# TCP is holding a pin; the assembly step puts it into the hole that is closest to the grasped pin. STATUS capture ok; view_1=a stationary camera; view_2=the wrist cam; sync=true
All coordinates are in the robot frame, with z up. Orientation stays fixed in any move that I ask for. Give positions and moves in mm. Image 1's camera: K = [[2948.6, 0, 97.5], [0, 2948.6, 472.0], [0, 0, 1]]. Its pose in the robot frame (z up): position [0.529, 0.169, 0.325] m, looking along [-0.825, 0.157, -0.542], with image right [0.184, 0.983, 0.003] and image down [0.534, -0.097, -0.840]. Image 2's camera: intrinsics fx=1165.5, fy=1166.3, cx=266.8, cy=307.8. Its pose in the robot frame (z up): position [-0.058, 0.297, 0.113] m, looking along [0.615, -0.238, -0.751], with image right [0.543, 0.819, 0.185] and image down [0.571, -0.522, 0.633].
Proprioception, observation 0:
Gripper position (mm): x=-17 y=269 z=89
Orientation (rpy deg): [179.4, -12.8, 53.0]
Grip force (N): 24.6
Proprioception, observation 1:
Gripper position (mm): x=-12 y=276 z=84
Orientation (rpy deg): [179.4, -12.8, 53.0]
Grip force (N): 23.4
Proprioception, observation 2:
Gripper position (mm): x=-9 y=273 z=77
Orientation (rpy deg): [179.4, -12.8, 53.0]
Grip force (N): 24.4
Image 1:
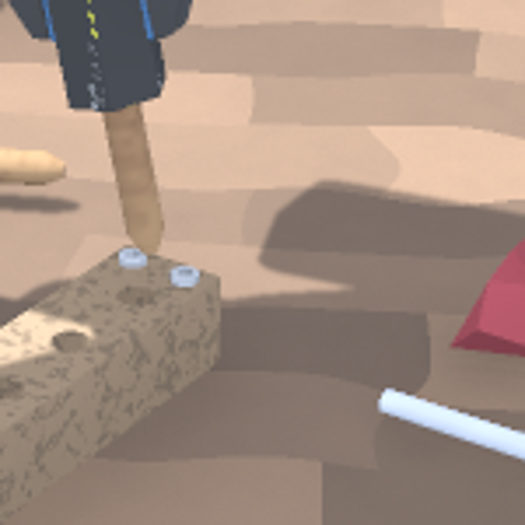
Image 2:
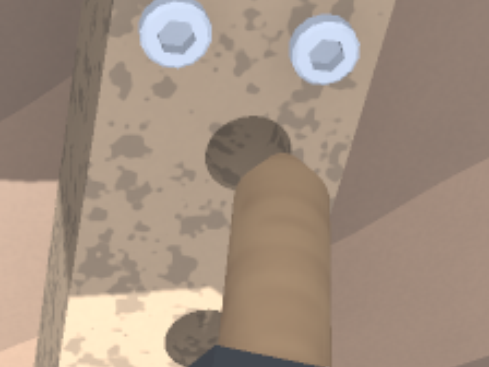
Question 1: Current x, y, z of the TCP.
x=-9 y=273 z=77
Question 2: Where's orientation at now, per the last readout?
[179.4, -12.8, 53.0]
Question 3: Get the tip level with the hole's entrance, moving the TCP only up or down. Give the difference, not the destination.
x=0 y=0 z=-9
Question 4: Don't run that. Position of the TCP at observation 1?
x=-12 y=276 z=84
